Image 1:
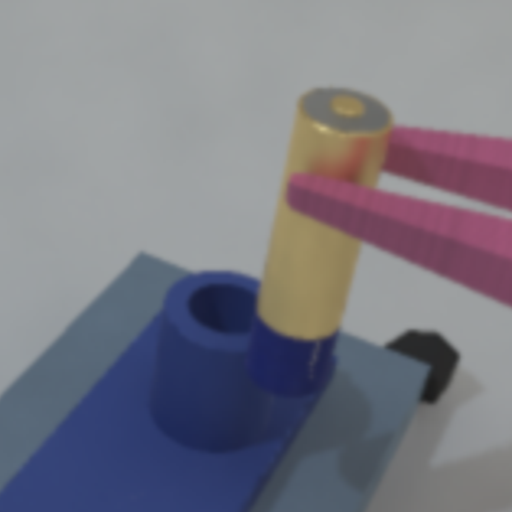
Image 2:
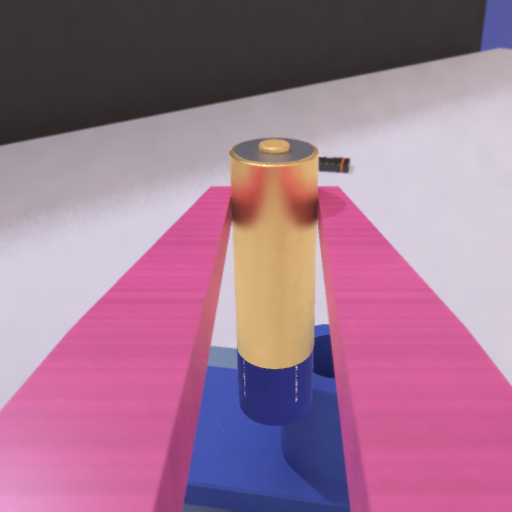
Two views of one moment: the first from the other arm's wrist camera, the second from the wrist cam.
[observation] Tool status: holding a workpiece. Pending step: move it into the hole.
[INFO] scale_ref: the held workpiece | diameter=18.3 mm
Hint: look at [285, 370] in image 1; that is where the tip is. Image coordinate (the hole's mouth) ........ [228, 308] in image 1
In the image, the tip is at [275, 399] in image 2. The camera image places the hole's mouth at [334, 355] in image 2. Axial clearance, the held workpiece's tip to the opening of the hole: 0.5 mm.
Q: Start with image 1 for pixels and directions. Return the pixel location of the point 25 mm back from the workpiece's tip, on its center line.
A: [306, 279]
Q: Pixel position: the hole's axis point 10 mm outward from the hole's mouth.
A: [234, 274]
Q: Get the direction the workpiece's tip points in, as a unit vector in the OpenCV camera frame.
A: [-0.14, 0.79, 0.60]
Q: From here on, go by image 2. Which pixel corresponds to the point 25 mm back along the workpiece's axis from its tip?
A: [275, 314]
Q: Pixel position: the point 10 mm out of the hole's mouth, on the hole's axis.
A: [336, 325]
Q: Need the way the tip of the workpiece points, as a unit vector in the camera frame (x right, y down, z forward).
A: [0.00, 0.92, 0.38]
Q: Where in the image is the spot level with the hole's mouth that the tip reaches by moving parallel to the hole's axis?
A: [275, 400]
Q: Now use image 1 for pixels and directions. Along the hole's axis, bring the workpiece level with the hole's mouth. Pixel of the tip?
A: [285, 372]
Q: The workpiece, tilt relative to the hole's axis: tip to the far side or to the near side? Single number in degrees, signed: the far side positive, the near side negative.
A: 0
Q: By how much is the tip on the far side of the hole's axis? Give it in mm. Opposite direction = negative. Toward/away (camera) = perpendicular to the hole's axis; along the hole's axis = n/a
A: -18.1
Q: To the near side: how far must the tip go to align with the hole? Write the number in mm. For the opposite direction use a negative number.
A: -18.1
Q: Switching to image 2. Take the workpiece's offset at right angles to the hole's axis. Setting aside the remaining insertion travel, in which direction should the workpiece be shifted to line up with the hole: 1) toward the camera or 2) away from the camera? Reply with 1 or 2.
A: 2
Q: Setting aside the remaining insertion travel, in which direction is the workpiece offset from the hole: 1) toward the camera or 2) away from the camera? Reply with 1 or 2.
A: 1
